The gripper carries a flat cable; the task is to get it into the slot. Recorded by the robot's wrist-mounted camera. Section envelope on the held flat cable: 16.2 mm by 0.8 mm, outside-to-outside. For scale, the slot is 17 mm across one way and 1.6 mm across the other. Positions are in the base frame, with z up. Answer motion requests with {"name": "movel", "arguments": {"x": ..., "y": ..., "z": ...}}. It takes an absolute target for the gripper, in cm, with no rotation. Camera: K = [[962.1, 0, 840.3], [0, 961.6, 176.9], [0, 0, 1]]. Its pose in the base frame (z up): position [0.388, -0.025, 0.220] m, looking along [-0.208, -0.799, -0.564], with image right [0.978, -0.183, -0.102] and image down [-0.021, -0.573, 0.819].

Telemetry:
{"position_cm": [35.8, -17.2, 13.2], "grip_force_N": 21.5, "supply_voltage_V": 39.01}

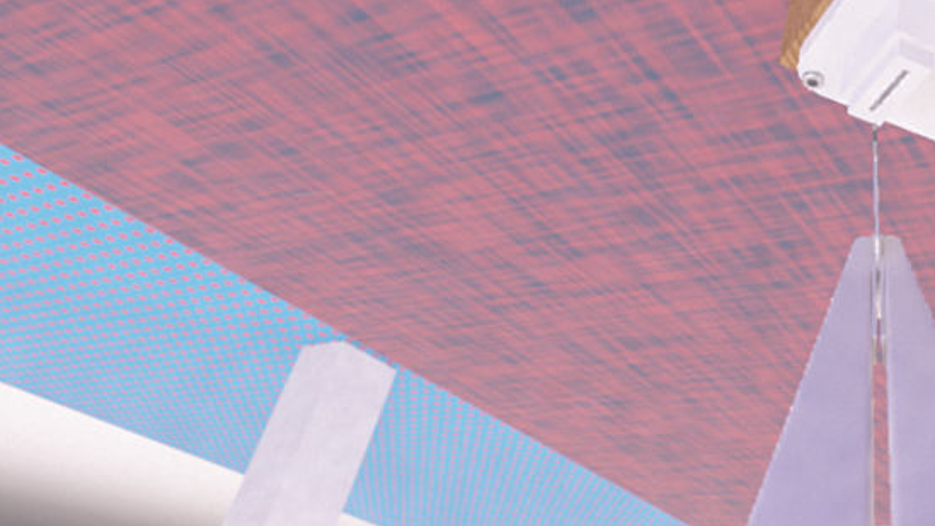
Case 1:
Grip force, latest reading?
21.5 N

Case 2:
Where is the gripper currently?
[35.8, -17.2, 13.2]
